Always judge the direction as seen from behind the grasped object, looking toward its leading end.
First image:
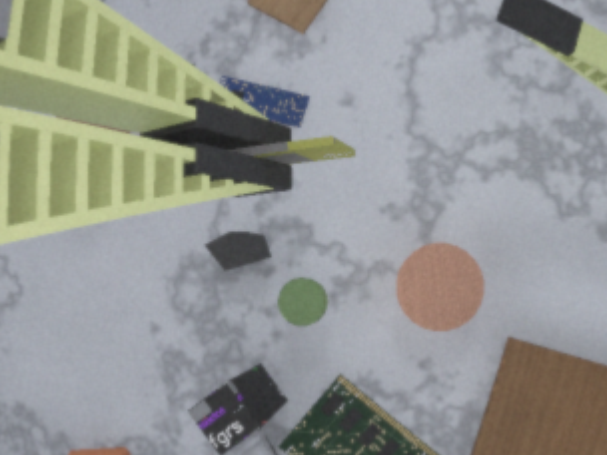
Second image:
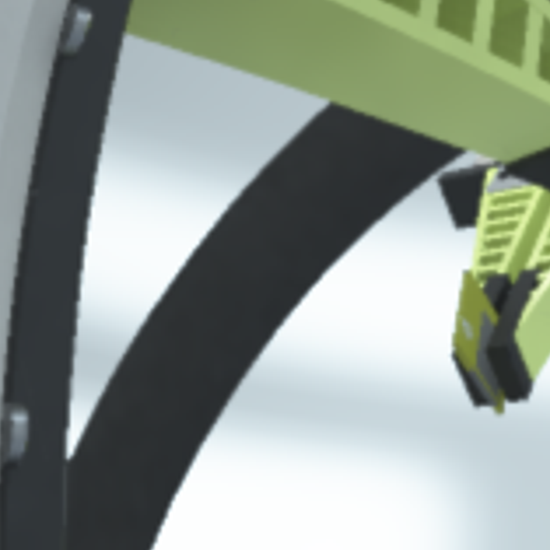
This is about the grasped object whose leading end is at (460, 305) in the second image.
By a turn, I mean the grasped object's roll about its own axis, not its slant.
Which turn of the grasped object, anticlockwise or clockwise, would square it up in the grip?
Anticlockwise
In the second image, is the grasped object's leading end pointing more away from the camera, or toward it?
Toward
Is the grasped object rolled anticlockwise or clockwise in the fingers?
Clockwise
